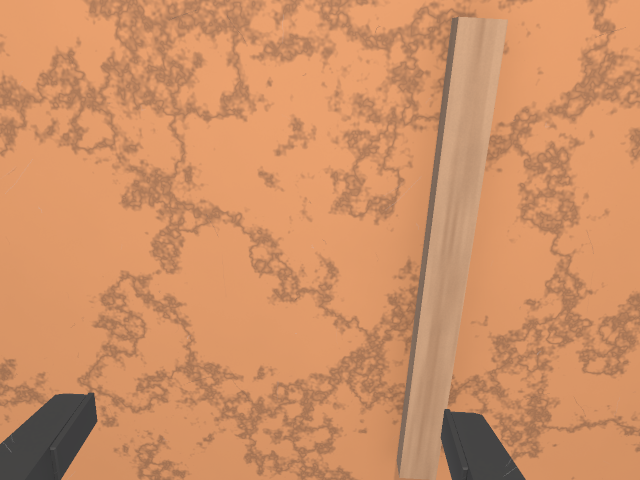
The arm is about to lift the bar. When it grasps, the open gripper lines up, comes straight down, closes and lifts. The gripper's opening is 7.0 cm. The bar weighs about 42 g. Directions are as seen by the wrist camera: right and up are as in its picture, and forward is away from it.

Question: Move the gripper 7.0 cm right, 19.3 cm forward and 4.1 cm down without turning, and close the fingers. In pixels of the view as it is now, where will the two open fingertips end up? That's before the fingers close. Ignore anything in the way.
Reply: (365, 375) and (492, 381)

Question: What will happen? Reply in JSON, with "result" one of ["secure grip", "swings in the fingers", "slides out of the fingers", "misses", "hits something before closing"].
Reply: {"result": "secure grip"}

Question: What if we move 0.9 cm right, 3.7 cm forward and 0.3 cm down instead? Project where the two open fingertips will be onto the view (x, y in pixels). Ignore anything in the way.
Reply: (186, 375) and (446, 387)

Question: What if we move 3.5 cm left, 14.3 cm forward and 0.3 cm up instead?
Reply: (144, 307) and (296, 314)
